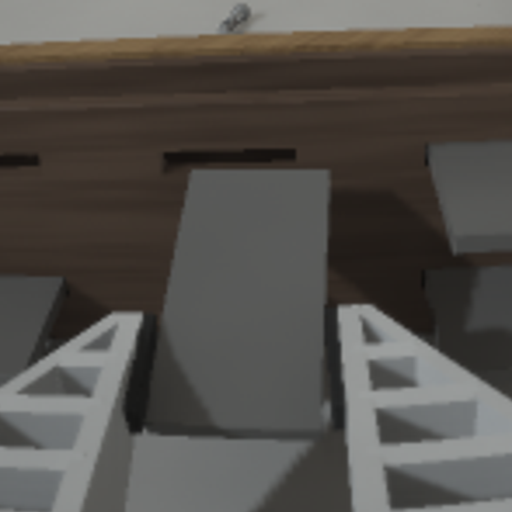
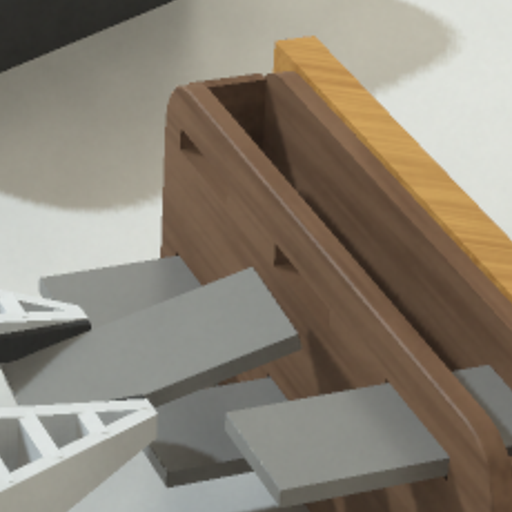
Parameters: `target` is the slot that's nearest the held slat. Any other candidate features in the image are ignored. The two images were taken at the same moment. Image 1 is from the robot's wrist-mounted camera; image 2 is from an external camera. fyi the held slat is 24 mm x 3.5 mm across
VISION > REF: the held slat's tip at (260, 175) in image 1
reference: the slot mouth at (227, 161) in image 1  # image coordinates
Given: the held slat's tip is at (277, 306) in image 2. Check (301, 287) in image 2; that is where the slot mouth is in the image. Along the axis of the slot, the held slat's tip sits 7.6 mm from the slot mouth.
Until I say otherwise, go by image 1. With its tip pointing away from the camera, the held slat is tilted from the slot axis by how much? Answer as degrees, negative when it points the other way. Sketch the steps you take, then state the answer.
If it were straight, the held slat would be seen about 29° from end-on
It's seen about 46° from end-on
Its rear end leans 46 - 29 = 17° away from the camera, so its tip points toward the camera
Answer: -17
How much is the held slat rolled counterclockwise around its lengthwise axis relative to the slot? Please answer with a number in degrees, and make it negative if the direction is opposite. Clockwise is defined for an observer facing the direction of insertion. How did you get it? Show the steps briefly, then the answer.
Across its tip, its midline runs from (193, 175) to (329, 175)
Matched to the slot, that would run from (193, 175) to (329, 175)
So it's rolled about 0°
Answer: 0
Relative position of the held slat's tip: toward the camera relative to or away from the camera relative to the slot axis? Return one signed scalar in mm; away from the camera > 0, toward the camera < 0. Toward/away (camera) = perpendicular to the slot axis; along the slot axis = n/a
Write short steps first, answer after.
Image 1: tip at (260, 175), slot at (227, 161)
Image 2: tip at (277, 306), slot at (301, 287)
Let g be the gap along the axis, d the offset away from image 1's camera, and s the offset to the right in image 1
s ≈ 6.2 mm
In image 1 it looks 1.2 mm out along the axis: 0.48 g + 0.88 d - 0.04 s = 1.2
In image 2 it looks 4.8 mm out along the axis: 0.93 g + 0.26 d - 0.26 s = 4.8
Solving: g = 7.6 mm, d = -2.5 mm
Answer: -2.5
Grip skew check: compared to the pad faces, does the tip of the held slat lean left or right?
Right
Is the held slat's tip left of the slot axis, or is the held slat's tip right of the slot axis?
Right
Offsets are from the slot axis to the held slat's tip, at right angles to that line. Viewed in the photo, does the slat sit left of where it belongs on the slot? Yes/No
No
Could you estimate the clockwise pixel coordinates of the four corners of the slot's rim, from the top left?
(158, 151), (295, 148), (297, 171), (161, 174)
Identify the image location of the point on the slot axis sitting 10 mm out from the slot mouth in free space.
(222, 188)
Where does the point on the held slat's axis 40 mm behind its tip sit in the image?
(238, 373)
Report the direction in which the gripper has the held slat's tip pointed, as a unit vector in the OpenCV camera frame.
[0.00, -0.63, 0.78]
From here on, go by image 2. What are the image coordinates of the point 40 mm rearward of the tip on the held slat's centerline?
(71, 388)
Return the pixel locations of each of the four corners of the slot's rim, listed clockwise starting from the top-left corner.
(275, 243), (330, 310), (328, 333), (273, 266)
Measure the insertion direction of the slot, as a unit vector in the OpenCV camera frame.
[0.93, -0.16, 0.33]
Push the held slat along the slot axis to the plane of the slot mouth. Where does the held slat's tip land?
(316, 300)
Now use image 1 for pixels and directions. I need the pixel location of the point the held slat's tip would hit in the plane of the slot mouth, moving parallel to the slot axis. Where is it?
(263, 155)
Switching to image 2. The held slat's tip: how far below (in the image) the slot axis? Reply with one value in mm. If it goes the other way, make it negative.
2.7
